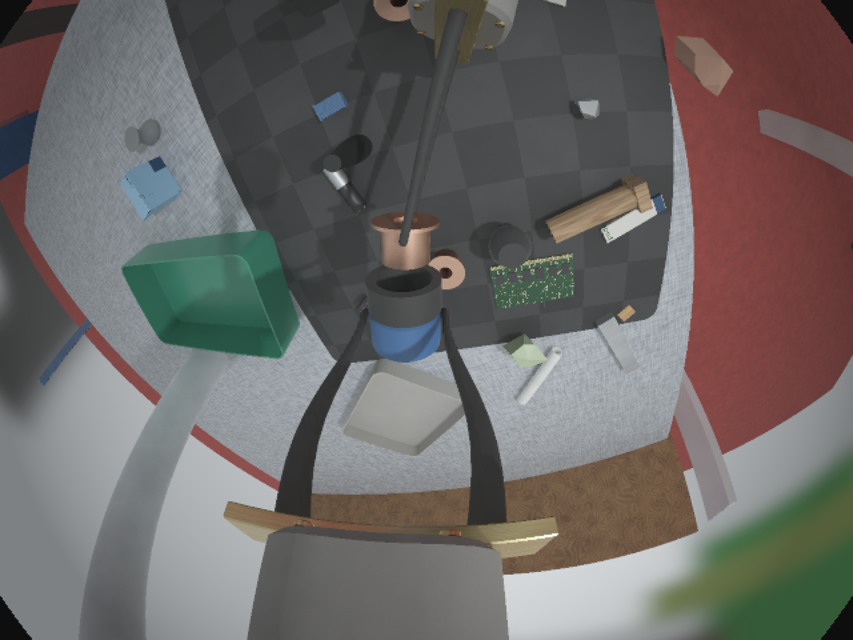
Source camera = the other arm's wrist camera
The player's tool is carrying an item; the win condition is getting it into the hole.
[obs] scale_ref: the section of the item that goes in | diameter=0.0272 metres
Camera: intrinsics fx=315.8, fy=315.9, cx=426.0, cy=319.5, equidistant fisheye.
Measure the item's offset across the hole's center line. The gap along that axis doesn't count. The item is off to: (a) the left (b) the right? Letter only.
b
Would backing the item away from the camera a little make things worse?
Yes
